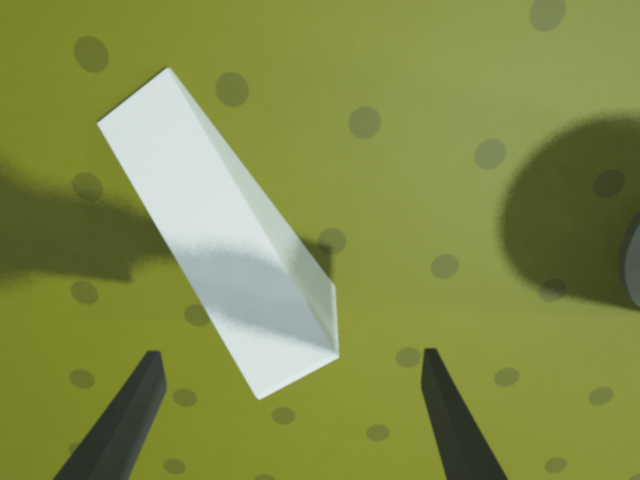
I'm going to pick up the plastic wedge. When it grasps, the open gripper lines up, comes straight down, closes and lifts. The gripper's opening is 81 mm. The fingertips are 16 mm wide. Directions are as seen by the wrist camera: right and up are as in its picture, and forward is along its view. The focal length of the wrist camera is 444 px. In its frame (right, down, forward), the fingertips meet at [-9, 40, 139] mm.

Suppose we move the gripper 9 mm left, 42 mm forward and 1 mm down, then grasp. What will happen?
It slips out as the fingers close.

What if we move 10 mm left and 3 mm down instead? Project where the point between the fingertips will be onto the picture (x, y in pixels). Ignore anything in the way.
[262, 375]
